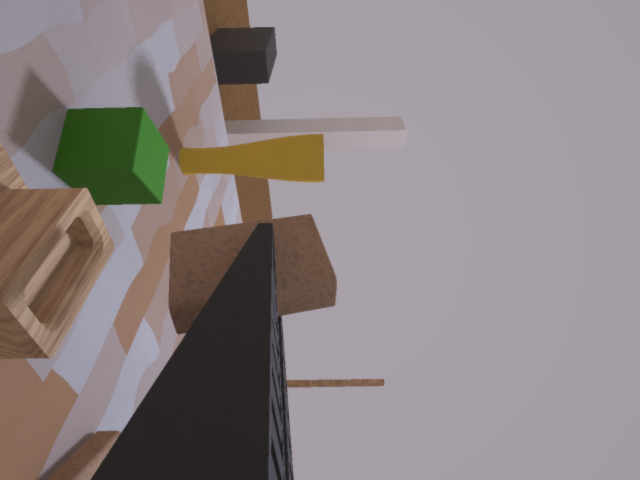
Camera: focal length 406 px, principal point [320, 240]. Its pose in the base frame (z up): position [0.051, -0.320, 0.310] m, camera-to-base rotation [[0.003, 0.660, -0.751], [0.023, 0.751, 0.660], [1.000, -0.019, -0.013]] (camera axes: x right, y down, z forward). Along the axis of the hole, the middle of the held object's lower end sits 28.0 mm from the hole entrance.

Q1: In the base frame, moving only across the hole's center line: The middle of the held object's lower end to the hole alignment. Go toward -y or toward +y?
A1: -y
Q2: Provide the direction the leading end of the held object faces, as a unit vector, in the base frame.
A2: [0.24, -0.05, -0.97]
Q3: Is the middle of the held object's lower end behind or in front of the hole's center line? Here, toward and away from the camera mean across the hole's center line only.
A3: Behind
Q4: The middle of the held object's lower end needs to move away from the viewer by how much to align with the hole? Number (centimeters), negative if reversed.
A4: -0.25
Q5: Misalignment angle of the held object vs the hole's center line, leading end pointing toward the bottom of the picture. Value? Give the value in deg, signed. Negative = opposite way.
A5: 8
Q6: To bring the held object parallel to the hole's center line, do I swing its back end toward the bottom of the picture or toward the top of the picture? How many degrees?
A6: Down, 8 degrees
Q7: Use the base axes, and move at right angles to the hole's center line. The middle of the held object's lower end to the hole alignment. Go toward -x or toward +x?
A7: -x
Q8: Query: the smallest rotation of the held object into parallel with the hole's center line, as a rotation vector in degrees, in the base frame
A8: [3, 14, 0]
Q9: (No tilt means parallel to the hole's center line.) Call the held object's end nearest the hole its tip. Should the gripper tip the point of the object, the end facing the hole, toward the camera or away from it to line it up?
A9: Away from it
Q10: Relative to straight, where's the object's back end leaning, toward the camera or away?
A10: It's leaning away from the camera.
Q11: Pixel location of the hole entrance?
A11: [70, 266]
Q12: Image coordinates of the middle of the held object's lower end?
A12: [174, 280]
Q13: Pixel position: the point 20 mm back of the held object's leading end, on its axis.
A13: [245, 269]
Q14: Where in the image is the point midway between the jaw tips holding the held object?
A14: [269, 249]
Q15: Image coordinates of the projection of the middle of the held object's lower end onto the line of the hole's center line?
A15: [170, 264]
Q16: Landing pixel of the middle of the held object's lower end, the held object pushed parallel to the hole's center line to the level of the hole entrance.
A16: [75, 282]
